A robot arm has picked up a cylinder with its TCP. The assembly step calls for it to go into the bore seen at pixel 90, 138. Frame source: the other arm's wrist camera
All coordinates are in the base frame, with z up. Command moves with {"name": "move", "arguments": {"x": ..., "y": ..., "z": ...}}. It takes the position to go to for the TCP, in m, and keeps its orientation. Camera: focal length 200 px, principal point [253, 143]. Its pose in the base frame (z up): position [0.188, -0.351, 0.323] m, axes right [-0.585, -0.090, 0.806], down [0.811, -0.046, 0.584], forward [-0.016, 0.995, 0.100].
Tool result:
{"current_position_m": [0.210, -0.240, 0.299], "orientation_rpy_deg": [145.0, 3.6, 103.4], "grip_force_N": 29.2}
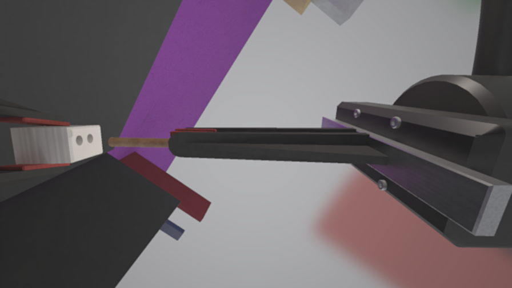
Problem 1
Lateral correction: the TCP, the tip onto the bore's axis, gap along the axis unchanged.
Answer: {"name": "move", "arguments": {"x": 0.209, "y": -0.232, "z": 0.297}}
